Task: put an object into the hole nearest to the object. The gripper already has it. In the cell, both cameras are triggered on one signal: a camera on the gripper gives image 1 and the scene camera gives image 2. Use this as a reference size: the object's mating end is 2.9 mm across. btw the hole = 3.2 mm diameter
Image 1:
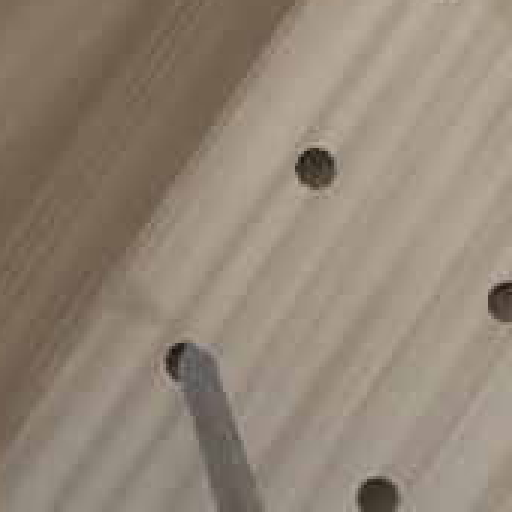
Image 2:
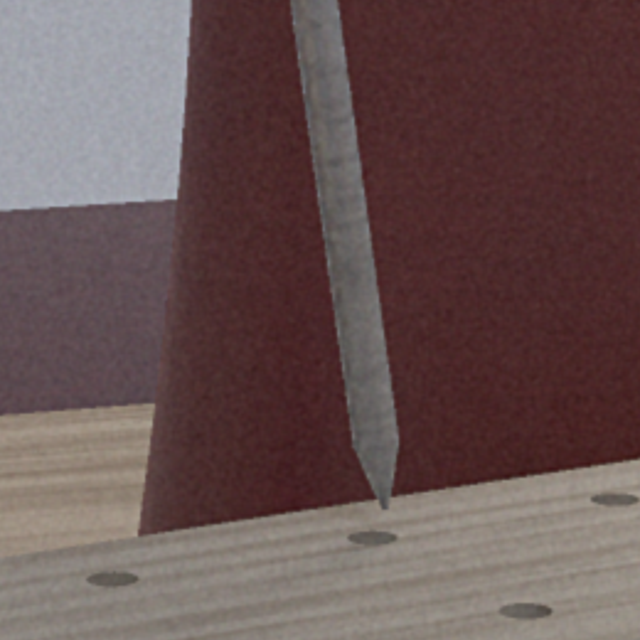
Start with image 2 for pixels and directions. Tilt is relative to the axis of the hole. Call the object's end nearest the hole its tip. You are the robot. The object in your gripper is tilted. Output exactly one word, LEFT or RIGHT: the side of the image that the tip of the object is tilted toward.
RIGHT

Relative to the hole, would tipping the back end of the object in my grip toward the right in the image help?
Yes

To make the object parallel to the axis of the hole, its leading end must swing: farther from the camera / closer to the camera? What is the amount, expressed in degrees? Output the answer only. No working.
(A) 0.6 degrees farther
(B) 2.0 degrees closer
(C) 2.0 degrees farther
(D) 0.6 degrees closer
B

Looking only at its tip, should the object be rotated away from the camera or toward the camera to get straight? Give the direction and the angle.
Toward the camera, 2.0°

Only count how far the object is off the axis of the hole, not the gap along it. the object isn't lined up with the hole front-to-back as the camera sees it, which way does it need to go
forward, toward the camera

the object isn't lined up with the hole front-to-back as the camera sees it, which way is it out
back, away from the camera

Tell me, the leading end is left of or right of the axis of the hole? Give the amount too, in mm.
right, 0.8 mm

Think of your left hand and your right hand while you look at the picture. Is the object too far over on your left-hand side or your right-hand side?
It's too far over on the right-hand side.
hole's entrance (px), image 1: (185, 363)
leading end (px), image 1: (189, 343)
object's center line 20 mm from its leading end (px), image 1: (228, 470)
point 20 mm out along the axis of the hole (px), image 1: (254, 466)
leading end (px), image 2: (385, 509)
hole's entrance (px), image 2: (372, 537)
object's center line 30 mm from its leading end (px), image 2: (320, 49)
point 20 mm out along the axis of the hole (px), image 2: (371, 227)
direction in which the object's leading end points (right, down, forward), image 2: [0.14, 0.97, 0.22]
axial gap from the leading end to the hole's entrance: 1.4 mm
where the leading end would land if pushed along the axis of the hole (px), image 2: (385, 530)
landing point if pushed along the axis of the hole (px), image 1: (185, 337)
